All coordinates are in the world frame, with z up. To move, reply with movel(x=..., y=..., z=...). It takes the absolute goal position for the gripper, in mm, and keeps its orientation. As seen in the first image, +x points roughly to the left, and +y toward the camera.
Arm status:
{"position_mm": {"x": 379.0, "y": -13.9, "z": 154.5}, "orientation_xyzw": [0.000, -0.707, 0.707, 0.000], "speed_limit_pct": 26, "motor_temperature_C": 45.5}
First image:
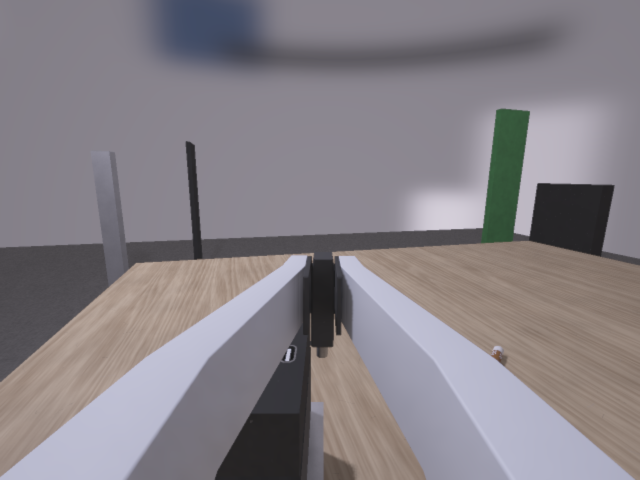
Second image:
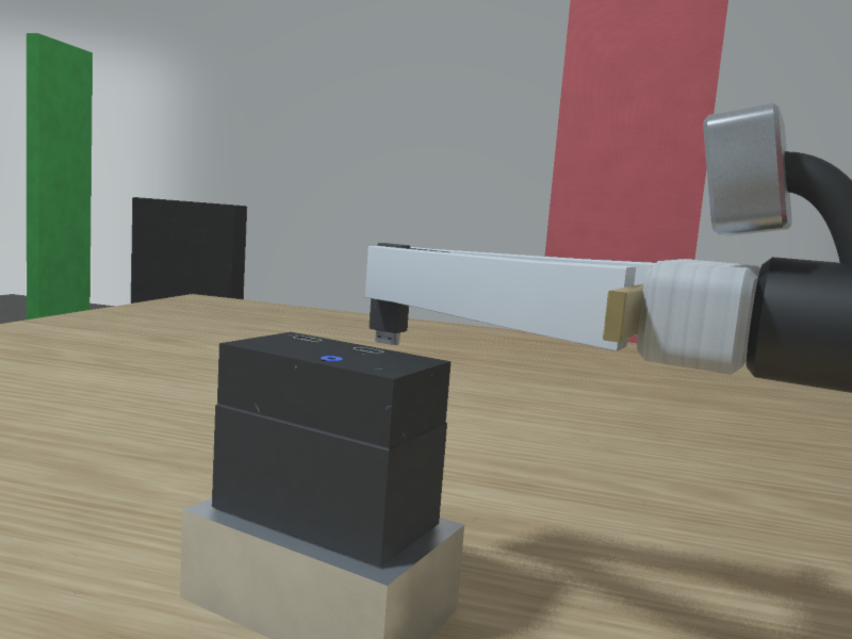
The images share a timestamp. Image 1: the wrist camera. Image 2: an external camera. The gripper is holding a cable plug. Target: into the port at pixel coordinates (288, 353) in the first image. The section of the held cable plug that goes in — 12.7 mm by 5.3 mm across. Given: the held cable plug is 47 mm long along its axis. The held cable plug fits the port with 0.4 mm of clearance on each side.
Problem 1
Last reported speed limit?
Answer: 26%
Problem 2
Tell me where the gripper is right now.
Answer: {"x": 379.0, "y": -13.9, "z": 154.5}
